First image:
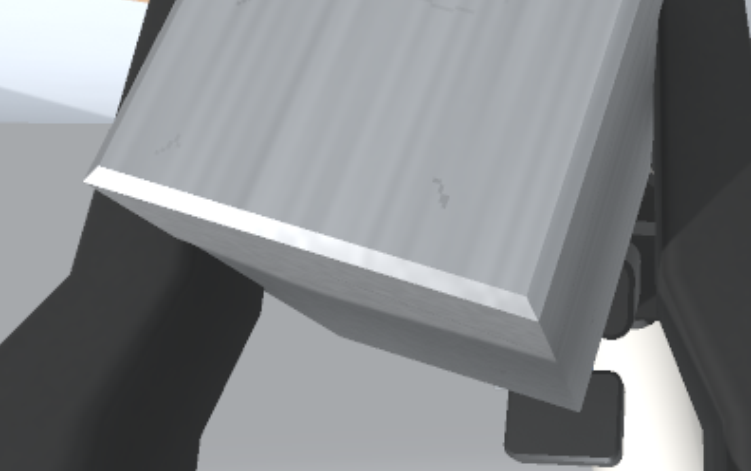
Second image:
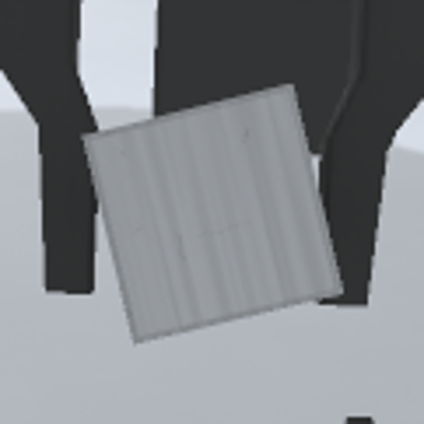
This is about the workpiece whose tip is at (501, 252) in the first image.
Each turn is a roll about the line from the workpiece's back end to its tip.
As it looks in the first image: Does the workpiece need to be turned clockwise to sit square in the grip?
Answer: No
